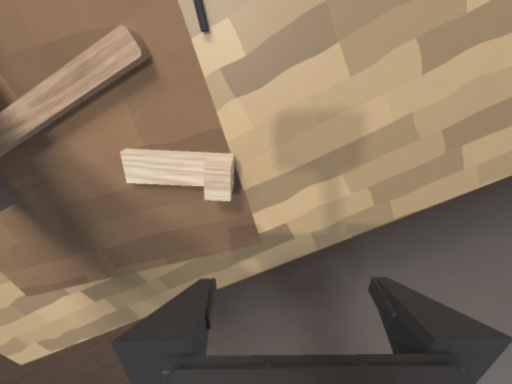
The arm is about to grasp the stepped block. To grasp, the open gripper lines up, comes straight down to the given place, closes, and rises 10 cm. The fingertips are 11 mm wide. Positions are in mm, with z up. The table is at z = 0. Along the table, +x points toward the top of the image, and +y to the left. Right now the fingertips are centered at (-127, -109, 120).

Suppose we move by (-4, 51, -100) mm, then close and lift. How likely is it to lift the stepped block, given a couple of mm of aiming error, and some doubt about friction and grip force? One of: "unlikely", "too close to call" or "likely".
too close to call
